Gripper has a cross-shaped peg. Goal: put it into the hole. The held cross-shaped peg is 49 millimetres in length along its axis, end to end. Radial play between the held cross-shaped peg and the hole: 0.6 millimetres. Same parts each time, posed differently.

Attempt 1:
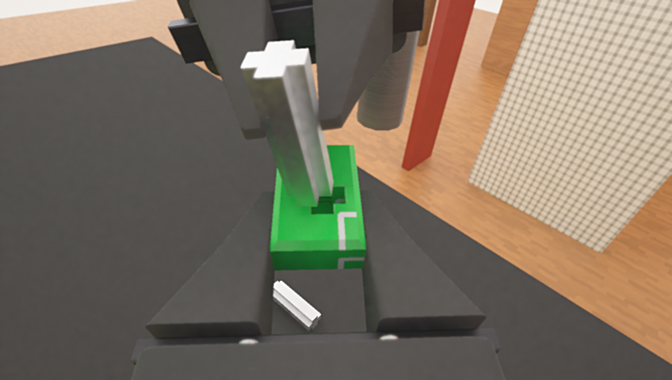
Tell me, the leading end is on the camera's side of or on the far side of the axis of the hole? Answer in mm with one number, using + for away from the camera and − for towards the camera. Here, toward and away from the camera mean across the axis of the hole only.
0
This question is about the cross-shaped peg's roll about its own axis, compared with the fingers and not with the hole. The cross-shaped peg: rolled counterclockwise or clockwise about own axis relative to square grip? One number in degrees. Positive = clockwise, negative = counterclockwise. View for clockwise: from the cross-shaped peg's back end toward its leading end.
8
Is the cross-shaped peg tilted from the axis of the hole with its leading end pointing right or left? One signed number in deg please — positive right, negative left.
9
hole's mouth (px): (322, 194)
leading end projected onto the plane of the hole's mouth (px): (310, 194)

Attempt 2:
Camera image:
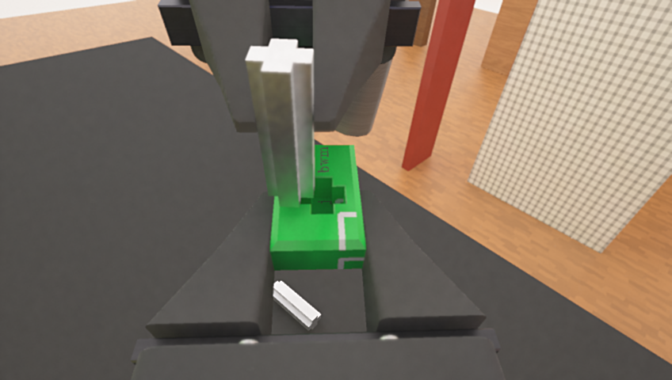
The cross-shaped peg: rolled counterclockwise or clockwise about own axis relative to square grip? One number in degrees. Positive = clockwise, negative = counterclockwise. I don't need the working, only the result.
4
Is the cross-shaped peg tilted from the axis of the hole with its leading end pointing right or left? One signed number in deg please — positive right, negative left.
-1
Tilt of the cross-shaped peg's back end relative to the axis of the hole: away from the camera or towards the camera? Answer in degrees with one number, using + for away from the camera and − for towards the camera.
2
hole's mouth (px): (322, 194)
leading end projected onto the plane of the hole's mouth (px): (292, 194)

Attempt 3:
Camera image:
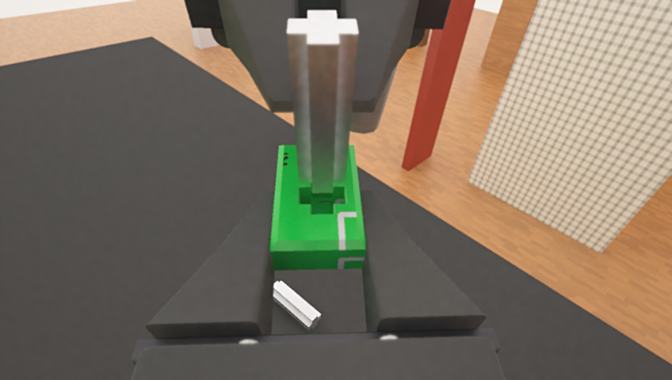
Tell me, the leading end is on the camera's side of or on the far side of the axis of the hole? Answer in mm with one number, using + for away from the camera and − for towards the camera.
0
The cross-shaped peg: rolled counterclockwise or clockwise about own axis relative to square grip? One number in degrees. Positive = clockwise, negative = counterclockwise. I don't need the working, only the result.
0
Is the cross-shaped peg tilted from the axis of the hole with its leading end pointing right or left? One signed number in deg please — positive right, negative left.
0
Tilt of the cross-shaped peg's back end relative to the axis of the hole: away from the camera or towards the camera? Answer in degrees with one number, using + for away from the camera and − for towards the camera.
0
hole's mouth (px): (322, 194)
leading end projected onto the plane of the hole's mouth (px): (322, 194)
